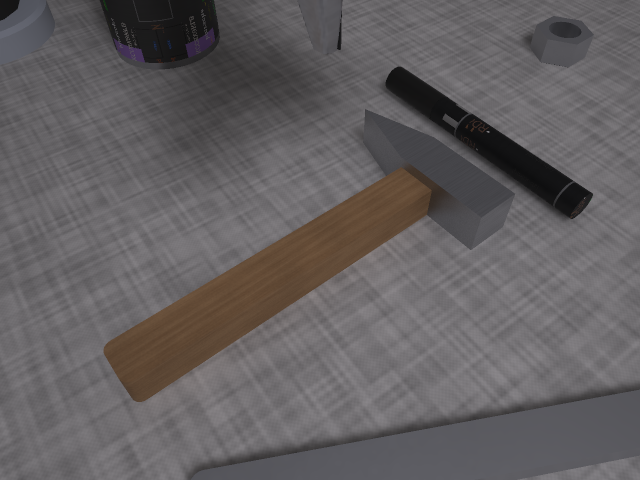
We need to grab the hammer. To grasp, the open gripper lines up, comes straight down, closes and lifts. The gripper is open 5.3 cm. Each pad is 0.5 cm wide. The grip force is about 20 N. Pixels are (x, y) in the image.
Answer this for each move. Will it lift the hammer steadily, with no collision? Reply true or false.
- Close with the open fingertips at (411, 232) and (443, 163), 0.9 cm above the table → true
